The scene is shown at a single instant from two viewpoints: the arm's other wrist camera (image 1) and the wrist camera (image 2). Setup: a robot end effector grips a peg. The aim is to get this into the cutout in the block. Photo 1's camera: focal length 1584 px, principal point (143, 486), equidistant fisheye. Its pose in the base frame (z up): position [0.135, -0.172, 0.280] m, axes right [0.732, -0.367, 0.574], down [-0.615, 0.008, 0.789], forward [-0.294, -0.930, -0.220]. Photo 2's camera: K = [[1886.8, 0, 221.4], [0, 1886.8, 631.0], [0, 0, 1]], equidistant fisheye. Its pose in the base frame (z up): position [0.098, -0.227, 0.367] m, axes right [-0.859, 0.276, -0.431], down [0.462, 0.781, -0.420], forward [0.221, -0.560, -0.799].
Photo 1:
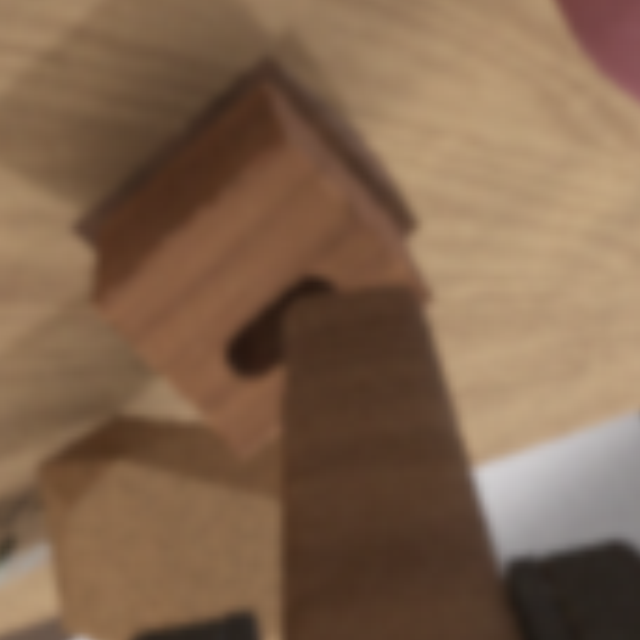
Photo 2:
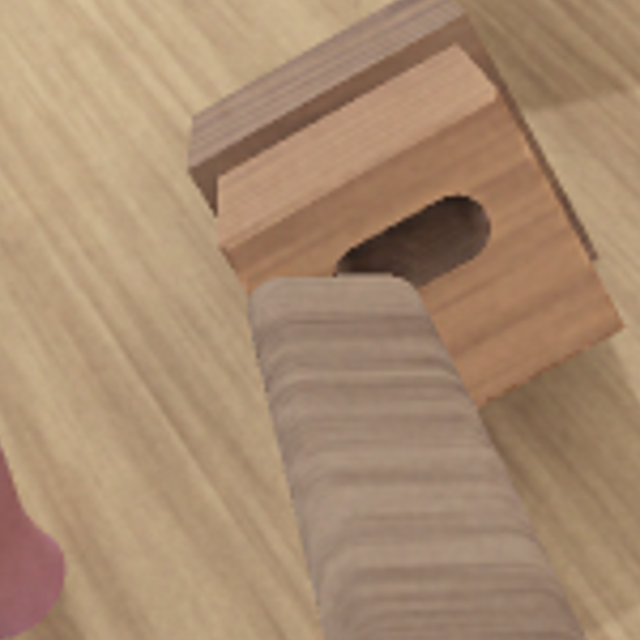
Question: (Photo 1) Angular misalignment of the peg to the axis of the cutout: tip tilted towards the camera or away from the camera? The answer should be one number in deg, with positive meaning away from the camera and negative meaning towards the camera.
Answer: 4

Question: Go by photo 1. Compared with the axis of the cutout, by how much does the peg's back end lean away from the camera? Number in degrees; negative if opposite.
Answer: -4

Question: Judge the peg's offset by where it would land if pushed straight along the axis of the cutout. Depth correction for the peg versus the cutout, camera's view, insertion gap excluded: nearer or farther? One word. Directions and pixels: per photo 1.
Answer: farther

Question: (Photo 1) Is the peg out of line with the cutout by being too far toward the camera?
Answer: Yes

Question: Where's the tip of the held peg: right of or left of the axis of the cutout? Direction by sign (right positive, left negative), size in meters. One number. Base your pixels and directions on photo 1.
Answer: 0.0080

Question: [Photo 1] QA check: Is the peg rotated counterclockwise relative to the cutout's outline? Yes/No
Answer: No

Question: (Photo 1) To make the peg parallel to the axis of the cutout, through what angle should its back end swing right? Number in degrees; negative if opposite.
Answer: 4

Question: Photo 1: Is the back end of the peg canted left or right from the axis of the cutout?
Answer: Left
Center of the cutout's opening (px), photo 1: (282, 328)
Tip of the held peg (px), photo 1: (353, 317)
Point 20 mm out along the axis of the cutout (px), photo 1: (298, 393)
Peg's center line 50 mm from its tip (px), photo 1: (378, 493)
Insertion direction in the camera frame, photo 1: [0.00, -0.43, 0.90]
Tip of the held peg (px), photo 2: (334, 310)
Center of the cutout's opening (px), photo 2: (412, 253)
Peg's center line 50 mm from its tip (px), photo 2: (429, 568)
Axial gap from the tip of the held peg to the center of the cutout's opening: 0.0092 m
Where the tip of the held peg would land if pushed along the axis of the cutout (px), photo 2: (329, 283)
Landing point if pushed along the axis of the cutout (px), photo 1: (343, 291)
